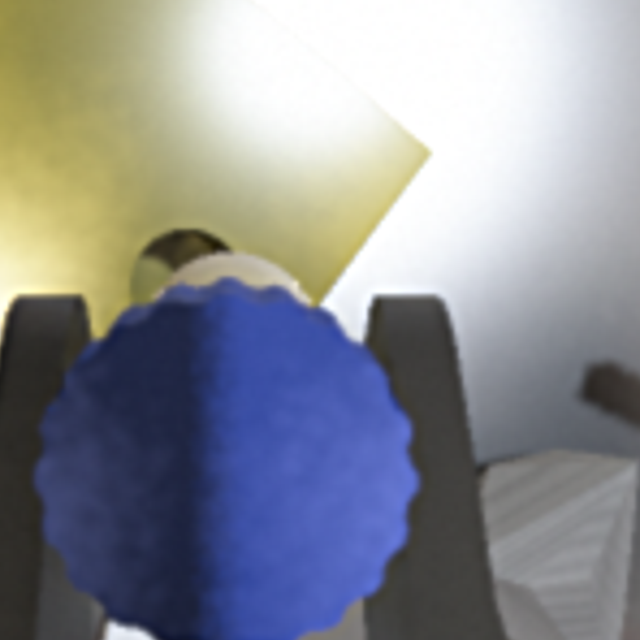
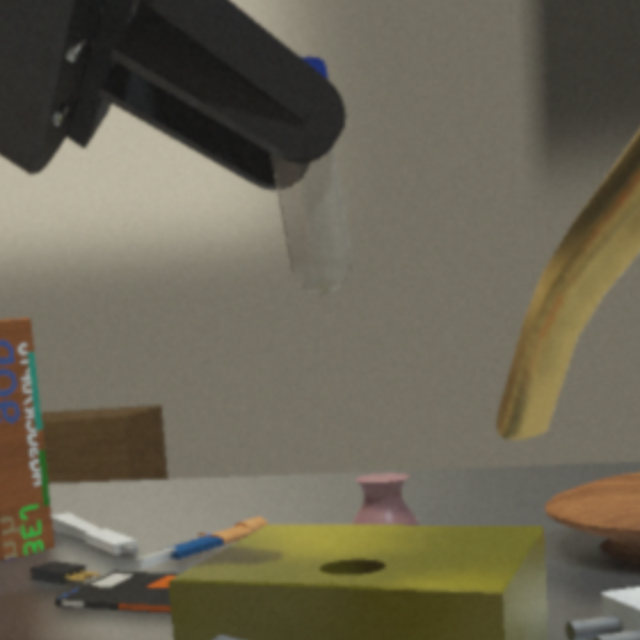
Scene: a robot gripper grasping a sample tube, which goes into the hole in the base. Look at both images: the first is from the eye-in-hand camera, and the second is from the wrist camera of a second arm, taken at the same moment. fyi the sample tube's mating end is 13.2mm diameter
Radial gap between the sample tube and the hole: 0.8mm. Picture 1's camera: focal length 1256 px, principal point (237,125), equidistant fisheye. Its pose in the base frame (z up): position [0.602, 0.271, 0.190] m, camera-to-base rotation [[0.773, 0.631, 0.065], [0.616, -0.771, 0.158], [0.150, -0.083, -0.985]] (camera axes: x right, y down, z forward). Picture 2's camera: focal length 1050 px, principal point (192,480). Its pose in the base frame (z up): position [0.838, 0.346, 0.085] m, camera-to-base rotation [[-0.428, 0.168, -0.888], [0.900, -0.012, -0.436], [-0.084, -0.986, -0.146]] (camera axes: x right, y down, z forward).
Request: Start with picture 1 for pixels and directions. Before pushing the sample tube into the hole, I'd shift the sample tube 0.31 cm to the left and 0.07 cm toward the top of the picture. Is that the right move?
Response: Not yet. That move goes the wrong way. Tilt the sample tube's back end 9° to the right and 4° toward the top of the picture, pivoting on its tip. Shift the sample tube 0.31 cm to the right and 0.07 cm toward the top of the picture. Then push it straight in.
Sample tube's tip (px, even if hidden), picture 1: (231,327)
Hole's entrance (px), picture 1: (187,286)
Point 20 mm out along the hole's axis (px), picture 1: (206,293)
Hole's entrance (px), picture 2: (352,567)
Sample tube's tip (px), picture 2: (326,292)
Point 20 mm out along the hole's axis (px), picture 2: (346,477)
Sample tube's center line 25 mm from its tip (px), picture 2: (306,177)
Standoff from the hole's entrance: 6.02 cm
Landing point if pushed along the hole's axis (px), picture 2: (344,564)
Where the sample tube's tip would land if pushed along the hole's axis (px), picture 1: (163,291)
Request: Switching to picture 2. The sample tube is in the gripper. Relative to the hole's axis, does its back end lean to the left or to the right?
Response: Left
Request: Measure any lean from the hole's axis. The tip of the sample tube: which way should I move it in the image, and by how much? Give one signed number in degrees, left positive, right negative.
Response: 6°
